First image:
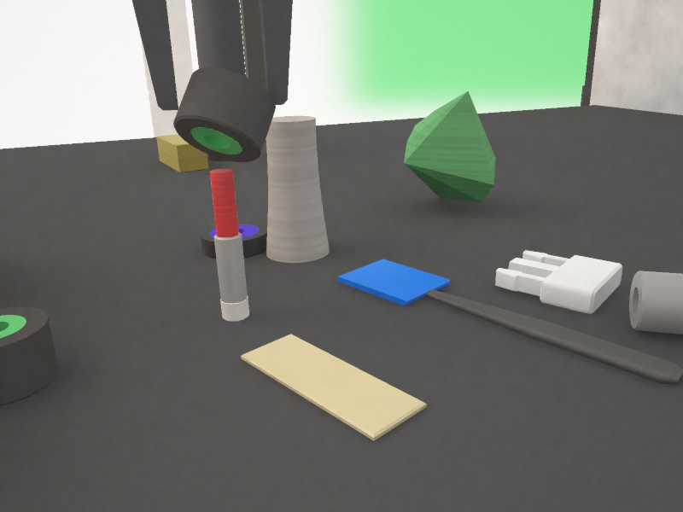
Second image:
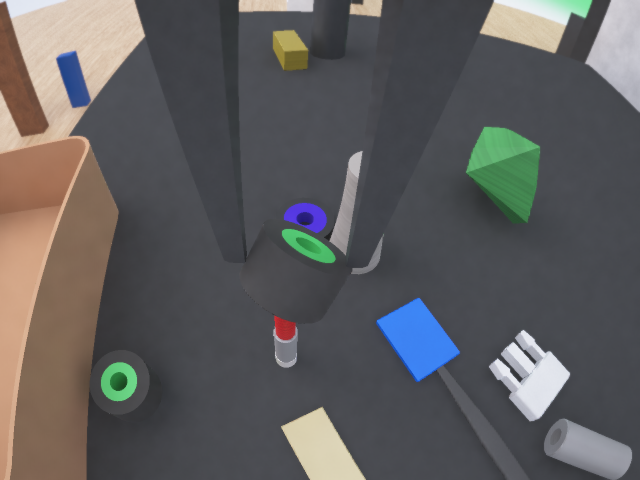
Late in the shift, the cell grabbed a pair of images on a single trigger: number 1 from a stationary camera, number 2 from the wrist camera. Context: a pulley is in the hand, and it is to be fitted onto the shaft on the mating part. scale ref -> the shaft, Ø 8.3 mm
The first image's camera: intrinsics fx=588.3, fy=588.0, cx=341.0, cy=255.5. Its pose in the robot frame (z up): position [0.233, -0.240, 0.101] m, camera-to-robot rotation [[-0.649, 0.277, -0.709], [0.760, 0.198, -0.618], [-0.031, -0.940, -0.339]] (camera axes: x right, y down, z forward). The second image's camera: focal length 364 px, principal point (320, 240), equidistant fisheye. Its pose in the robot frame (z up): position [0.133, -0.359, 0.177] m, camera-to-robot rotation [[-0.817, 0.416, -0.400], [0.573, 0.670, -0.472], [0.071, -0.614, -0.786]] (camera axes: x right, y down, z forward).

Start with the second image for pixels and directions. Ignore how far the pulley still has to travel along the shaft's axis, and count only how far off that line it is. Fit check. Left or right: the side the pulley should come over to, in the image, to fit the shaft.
Right
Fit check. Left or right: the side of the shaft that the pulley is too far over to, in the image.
Left
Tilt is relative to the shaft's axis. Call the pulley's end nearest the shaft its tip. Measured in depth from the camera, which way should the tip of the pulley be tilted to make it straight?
Away from the camera
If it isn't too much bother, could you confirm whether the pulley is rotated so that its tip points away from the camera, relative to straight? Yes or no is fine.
No
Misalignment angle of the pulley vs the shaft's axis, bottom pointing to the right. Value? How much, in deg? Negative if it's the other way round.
-27
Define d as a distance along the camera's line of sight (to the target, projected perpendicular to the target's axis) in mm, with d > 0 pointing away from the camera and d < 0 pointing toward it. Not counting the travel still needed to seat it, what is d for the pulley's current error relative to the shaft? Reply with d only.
-1.4
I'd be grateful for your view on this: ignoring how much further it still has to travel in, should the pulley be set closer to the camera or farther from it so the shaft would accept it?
farther
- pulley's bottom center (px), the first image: (216, 141)
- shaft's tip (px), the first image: (221, 171)
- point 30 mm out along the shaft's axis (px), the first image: (212, 85)
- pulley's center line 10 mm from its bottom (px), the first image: (225, 117)
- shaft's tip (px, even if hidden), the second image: (284, 304)
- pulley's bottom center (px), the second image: (282, 293)
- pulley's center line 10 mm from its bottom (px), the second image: (295, 269)
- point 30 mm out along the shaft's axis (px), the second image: (283, 257)
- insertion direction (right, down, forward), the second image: [-0.07, 0.61, 0.79]
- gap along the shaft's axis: 10.9 mm
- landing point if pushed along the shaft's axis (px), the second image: (282, 308)
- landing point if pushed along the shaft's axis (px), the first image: (219, 171)
